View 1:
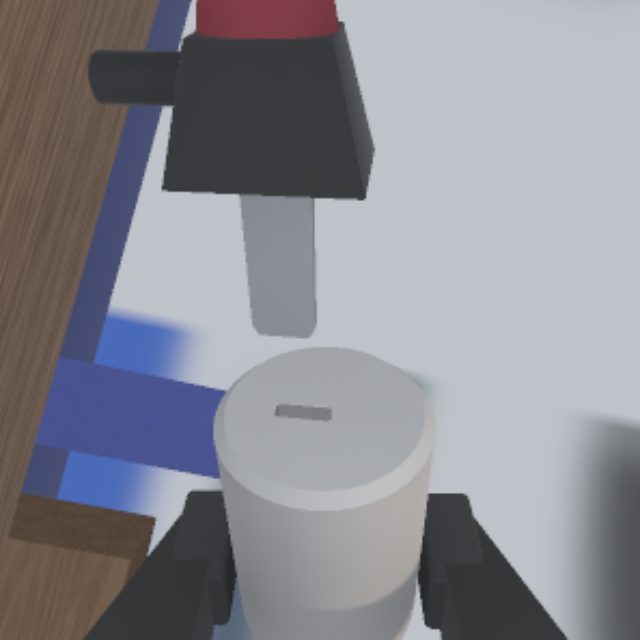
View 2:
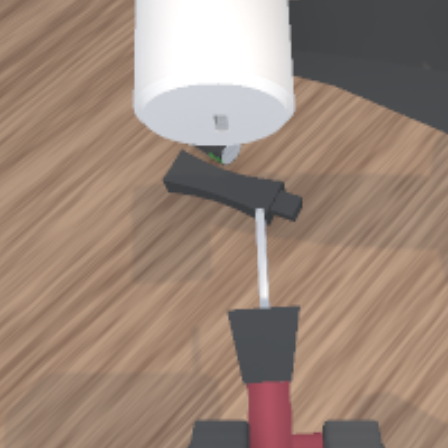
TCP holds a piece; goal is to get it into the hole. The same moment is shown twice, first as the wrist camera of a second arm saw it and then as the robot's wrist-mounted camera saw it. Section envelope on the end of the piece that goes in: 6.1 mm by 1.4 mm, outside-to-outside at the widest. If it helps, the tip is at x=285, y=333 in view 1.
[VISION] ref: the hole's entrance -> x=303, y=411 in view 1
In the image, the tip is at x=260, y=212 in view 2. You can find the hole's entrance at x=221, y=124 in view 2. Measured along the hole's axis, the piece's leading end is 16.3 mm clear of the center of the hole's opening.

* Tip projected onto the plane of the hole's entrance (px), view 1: x=292, y=449
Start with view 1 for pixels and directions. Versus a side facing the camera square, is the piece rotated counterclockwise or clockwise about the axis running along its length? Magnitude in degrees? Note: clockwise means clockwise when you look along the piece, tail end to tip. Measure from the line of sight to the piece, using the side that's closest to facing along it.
13° clockwise
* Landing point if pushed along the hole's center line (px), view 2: x=256, y=122
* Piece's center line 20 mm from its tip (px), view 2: x=266, y=335
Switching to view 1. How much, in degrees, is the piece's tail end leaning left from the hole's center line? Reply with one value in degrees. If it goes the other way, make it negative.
0
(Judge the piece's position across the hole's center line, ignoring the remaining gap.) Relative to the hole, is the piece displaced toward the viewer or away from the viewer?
Toward the viewer
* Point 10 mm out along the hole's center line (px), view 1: x=300, y=346
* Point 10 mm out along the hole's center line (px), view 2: x=223, y=178
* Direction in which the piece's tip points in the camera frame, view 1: [0.02, 0.83, 0.56]
